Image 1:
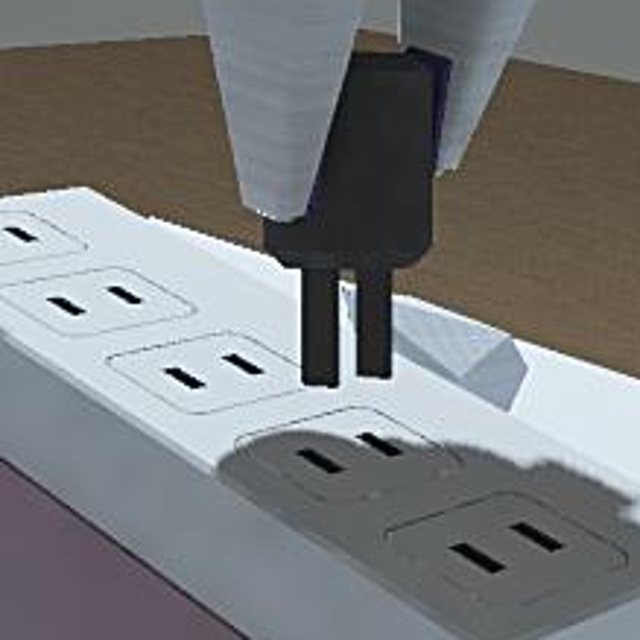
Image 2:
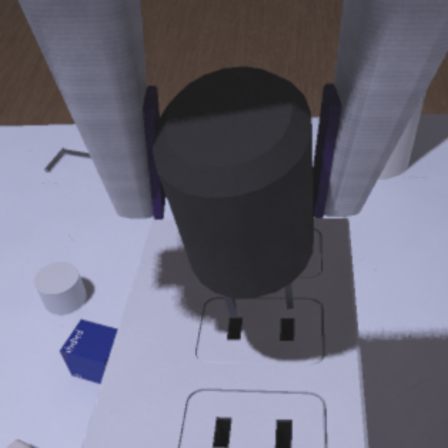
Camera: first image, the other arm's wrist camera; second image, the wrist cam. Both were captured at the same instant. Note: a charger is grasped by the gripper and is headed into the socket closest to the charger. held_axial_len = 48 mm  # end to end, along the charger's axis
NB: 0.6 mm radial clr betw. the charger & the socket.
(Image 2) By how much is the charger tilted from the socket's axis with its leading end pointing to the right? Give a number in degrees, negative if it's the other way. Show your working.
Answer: Leading end at (260, 301)
30 mm back along its center line: (243, 205)
If it were straight, that would be at (260, 169)
The difference has a component of 17.1 px to the left
At about 5.63 px/mm, that's 17.1 / 5.63 = 3.0 mm
Its back end leans asin(3.0 / 30) = 6° that way, so its leading end points to the right
Answer: 6
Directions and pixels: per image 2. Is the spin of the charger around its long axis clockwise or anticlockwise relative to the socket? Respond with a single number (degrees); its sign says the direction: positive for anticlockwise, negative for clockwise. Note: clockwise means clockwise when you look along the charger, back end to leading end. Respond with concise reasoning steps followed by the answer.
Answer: Across its leading end, its midline runs from (229, 305) to (292, 297)
Matched to the socket, that would run from (229, 303) to (292, 300)
So it's rolled about 6° anticlockwise
Answer: 6
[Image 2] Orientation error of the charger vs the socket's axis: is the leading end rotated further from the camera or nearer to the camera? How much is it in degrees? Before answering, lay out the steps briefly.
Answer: If it were straight, the charger would be seen about 51° from end-on
It's seen about 34° from end-on
Its back end leans 51 - 34 = 17° nearer to the camera, so its leading end points further from the camera
Answer: 17 degrees further
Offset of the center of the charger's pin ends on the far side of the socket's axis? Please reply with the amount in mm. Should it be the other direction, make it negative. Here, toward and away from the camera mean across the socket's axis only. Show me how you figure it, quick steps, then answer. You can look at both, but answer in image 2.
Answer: Image 2: leading end at (260, 301), socket at (260, 329)
Image 1: leading end at (348, 382), socket at (350, 452)
Let g be the gap along the axis, d the offset away from image 2's camera, and s the offset to the right in image 2
s ≈ -0.1 mm
In image 2 it looks 6.1 mm out along the axis: 0.75 g + 0.66 d = 6.1
In image 1 it looks 10.3 mm out along the axis: 0.9 g - 0.27 d - 0.34 s = 10.3
Solving: g = 10.6 mm, d = -2.8 mm
Answer: -2.8
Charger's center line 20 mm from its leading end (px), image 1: (347, 248)
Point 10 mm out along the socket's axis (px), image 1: (360, 393)
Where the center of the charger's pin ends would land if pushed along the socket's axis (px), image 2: (260, 336)
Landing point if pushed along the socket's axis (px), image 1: (337, 445)
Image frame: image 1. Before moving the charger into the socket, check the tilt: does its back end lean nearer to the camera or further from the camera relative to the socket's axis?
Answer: Further
